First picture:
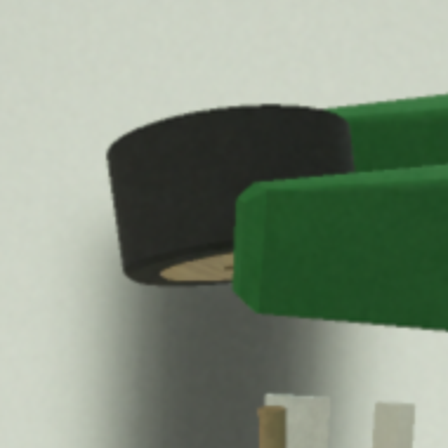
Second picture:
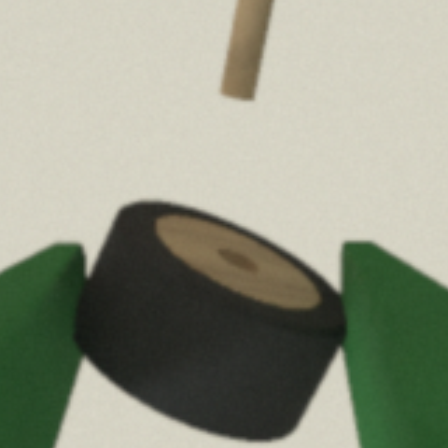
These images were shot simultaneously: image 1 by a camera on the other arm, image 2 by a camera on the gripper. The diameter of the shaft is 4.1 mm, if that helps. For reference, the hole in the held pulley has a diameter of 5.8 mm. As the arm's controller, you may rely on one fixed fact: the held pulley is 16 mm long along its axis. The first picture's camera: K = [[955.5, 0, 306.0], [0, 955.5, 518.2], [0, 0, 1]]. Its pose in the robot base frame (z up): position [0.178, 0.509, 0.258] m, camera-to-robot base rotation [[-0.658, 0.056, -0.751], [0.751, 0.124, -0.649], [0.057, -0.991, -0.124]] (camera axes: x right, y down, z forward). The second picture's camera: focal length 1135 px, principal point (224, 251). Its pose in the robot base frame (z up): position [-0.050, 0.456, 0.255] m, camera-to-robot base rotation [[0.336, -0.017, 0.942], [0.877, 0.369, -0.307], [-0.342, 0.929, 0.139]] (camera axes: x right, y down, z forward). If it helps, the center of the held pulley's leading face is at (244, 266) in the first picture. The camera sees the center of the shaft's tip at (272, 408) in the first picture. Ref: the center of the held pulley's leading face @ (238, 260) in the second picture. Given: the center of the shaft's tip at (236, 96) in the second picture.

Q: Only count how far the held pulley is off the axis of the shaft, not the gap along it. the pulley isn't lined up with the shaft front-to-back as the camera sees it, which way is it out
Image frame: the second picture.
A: back, away from the camera
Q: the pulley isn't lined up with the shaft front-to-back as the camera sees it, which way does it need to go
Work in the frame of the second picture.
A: forward, toward the camera
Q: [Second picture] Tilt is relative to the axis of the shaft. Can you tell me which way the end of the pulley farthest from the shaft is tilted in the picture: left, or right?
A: Left
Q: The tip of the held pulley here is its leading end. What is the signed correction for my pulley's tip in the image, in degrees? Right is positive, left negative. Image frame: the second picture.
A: -14°
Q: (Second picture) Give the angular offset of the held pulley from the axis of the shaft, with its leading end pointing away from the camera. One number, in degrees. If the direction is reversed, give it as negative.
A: 0
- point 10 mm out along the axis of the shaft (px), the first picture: (270, 341)
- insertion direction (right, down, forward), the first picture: [0.01, 0.94, 0.33]
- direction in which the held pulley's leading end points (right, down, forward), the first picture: [0.12, 0.99, 0.12]
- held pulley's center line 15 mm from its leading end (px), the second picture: (189, 360)
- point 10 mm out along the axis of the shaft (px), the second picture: (220, 179)
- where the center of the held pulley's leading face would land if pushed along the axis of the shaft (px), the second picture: (272, 95)
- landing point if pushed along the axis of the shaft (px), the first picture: (249, 418)
